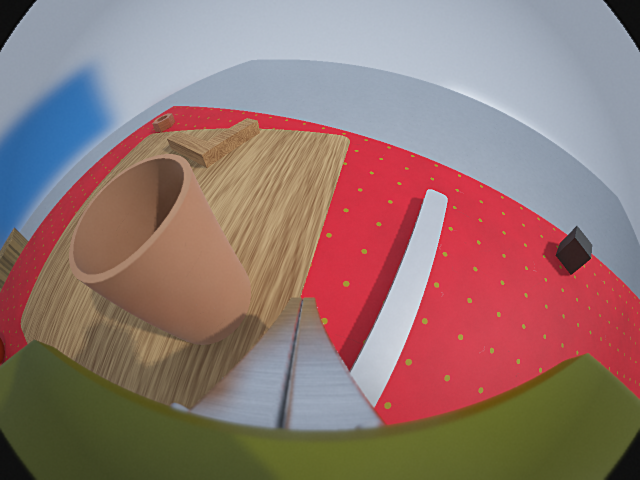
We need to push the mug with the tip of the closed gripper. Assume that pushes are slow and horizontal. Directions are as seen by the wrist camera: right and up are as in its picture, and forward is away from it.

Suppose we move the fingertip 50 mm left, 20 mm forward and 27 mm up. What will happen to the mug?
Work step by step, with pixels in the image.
The push goes from [303, 307] to [224, 252].
In the image, it goes mostly left.
The center of mass is at [169, 264]. Projected to the push's height, it's at [174, 269].
The push's line passes above the center of mass.
Pushing left, above the center of mass, turns it counterclockwise.
Answer: It slides, and turns counterclockwise by about 5° (seen from above).

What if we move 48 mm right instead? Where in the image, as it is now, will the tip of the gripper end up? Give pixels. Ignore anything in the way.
[396, 305]

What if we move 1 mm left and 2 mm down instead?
[300, 311]
